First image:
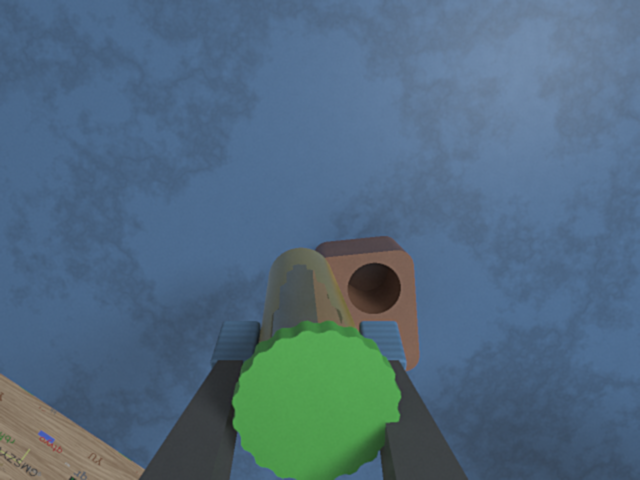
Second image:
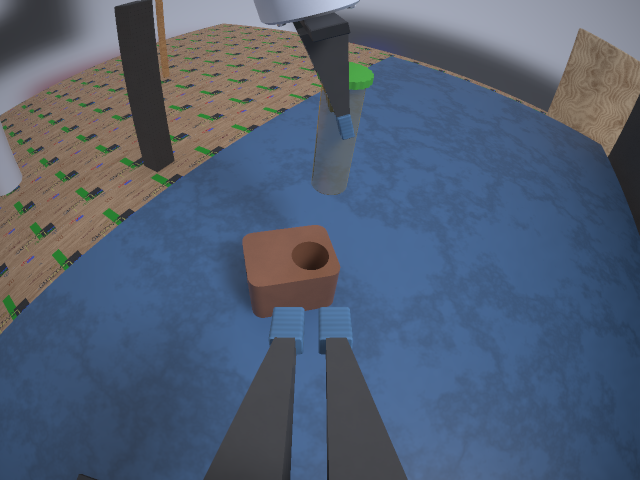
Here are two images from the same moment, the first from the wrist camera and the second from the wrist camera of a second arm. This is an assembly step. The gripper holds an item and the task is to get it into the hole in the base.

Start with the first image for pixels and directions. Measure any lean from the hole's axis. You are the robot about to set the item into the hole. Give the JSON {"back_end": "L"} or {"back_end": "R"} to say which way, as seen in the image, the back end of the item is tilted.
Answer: {"back_end": "R"}

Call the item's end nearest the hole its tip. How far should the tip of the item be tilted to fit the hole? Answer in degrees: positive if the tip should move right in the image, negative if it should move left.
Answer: +5°

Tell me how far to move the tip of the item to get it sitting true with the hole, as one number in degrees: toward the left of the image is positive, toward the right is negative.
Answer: -5°

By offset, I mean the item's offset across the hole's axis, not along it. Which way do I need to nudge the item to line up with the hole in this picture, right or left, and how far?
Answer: Right, 35 mm

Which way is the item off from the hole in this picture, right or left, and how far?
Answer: Left, 35 mm

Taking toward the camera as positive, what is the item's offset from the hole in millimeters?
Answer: 25 mm

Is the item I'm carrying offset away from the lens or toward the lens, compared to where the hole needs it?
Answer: It's offset toward the lens.

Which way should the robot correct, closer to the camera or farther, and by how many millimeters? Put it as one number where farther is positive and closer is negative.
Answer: +25 mm
